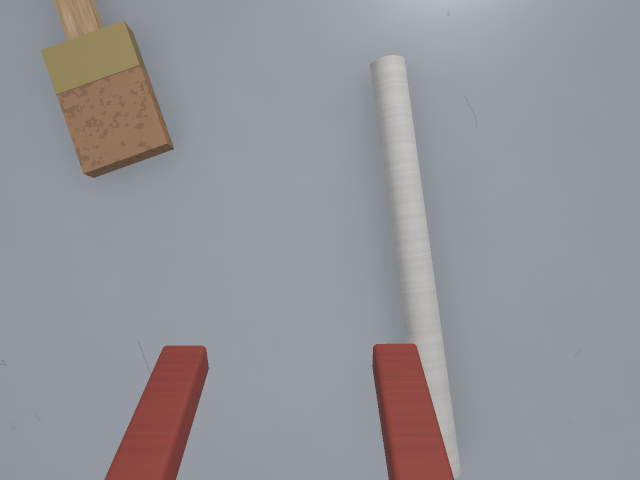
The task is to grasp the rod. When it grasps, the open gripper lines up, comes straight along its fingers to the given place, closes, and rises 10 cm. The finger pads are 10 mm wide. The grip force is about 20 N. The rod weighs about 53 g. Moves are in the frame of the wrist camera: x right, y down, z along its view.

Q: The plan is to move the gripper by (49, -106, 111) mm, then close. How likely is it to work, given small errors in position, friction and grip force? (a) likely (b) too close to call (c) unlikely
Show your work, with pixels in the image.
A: Open fingertips: (345, 113) and (442, 112)
Their height above the table: 8 mm
Way in: clear.
The fingers overlap it by 15 mm from their tips.
Width at the pads: 19 mm
Once gripped, the pads press on it about 5° from head-on.
Weight: about 53 g
Center of mass: (413, 261)
The pads can hold that.
Answer: a
